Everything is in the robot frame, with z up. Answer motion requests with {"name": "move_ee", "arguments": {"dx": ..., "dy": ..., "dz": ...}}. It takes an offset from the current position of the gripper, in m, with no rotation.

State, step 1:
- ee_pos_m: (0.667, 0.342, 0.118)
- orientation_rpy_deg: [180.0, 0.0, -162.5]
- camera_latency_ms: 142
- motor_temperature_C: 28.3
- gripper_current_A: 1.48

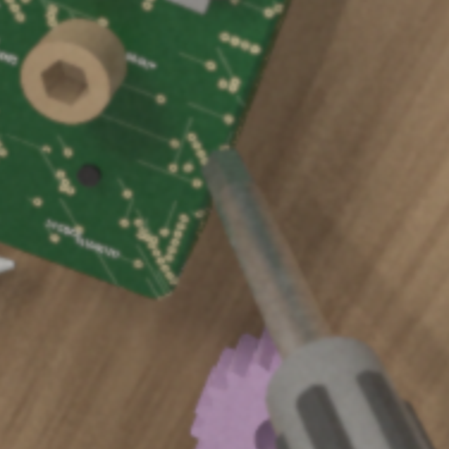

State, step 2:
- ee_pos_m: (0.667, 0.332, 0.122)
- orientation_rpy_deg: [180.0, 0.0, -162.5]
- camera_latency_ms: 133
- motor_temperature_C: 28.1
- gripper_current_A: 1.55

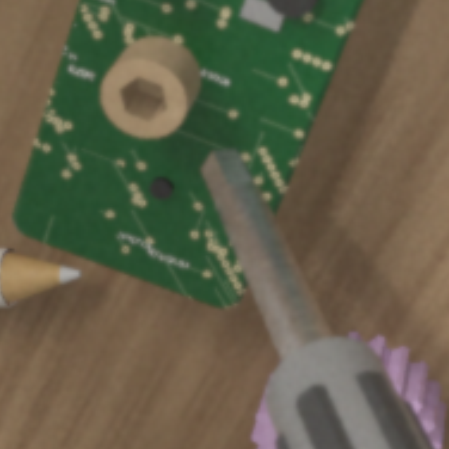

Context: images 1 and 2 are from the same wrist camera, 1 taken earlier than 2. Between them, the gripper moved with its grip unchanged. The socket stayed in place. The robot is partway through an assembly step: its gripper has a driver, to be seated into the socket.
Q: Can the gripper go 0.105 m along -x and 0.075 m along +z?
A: {"name": "move_ee", "arguments": {"dx": -0.105, "dy": 0.000, "dz": 0.075}}
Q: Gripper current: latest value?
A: 1.55 A
